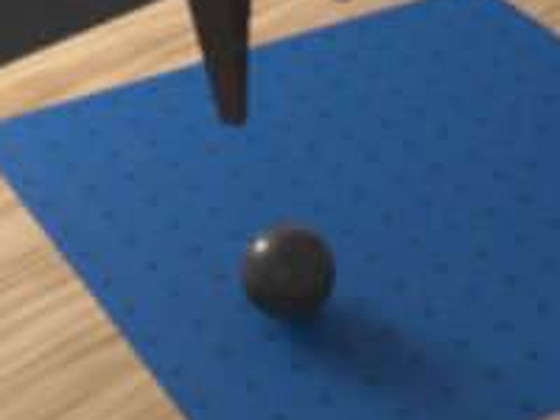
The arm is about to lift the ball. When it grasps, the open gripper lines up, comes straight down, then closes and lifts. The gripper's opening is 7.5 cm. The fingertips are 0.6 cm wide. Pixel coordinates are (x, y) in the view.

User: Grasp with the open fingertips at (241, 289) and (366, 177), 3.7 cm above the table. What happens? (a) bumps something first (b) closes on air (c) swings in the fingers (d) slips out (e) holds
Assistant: b
